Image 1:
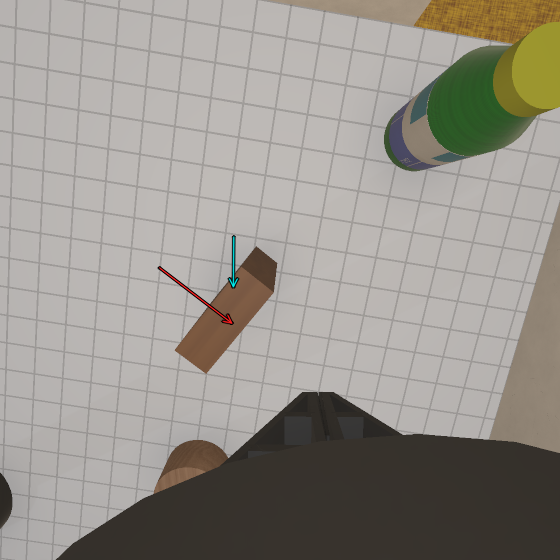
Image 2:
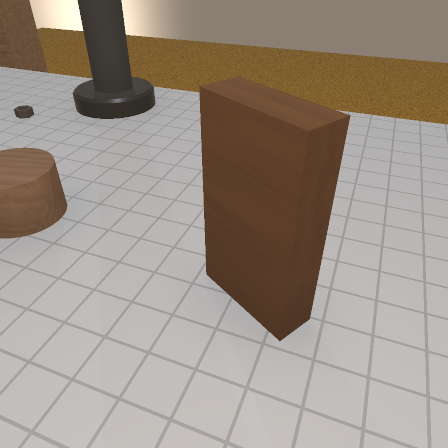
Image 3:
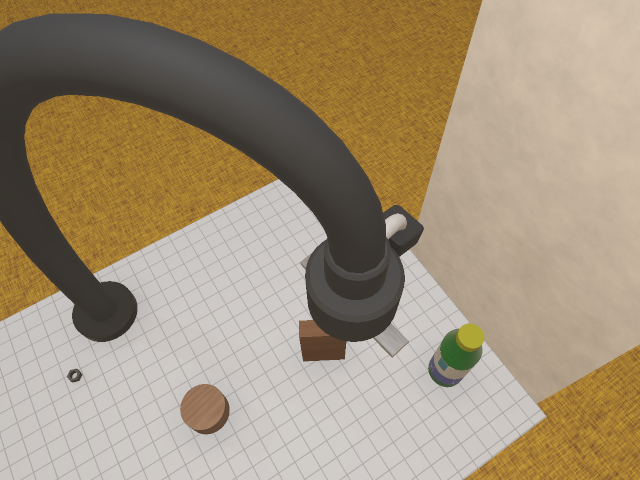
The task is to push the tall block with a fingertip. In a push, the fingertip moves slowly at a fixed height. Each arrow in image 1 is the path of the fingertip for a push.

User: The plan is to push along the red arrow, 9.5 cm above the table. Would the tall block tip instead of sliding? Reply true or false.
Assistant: true
